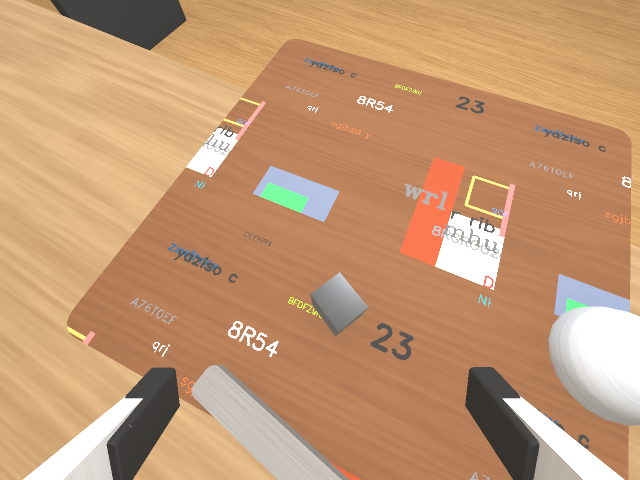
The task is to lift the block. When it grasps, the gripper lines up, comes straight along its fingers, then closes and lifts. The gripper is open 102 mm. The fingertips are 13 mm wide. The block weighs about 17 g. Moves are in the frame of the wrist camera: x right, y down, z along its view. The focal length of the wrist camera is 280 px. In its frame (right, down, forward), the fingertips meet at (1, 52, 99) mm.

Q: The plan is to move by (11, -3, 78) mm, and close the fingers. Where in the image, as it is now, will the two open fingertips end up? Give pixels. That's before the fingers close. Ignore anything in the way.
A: (257, 317) and (418, 317)

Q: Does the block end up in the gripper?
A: Yes

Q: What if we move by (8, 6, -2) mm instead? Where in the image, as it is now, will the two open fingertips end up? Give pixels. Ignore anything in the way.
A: (198, 407) and (493, 407)

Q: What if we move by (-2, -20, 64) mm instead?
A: (229, 295) and (405, 295)

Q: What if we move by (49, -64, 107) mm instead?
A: (318, 224) and (456, 223)

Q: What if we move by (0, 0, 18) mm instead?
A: (199, 365) and (444, 364)
